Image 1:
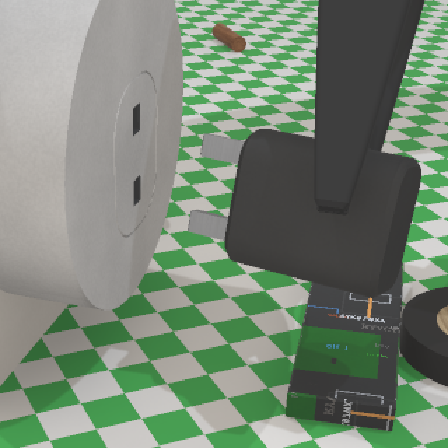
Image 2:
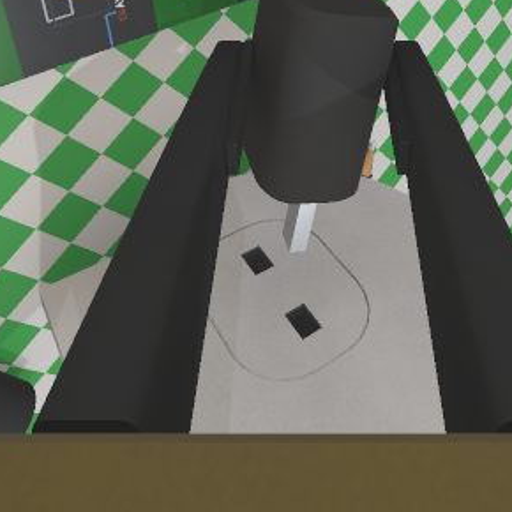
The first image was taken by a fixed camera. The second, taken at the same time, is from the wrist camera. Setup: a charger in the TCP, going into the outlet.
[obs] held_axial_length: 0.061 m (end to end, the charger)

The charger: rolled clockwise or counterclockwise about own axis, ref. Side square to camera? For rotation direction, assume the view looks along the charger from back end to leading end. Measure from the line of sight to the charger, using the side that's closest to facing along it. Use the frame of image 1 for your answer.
counterclockwise
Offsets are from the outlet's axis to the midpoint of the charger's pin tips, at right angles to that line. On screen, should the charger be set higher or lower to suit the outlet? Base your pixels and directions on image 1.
higher
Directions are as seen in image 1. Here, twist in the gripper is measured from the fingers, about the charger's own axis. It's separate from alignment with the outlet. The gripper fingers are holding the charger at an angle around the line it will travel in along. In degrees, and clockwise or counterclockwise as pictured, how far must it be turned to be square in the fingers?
19 degrees, clockwise
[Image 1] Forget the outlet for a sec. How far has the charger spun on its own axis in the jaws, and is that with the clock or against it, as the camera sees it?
19 degrees against the clock
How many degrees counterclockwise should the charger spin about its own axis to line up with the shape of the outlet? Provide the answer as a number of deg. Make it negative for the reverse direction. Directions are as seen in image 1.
17
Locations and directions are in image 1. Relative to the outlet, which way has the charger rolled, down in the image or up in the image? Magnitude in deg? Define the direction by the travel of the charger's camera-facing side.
17° up
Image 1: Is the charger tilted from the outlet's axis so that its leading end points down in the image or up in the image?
up
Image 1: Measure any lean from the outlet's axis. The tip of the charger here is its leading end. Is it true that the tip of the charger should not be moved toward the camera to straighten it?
No
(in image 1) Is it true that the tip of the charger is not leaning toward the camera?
Yes
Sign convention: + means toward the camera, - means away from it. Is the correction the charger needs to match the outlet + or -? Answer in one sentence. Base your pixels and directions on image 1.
The correction is -.
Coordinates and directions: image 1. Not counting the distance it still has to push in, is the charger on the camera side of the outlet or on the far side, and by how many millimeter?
On the camera side, 1.1 mm.
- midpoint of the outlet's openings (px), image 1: [136, 155]
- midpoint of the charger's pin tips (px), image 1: [197, 182]
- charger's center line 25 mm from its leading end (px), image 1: [276, 201]
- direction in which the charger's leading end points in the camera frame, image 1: [-0.88, -0.28, 0.39]
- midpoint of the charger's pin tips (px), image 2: [281, 213]
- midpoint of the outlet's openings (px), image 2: [279, 289]
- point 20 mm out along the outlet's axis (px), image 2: [280, 229]
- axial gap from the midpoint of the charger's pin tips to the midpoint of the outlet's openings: 19.8 mm
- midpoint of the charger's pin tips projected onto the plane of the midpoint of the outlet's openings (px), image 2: [279, 271]
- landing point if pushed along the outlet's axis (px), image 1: [133, 173]
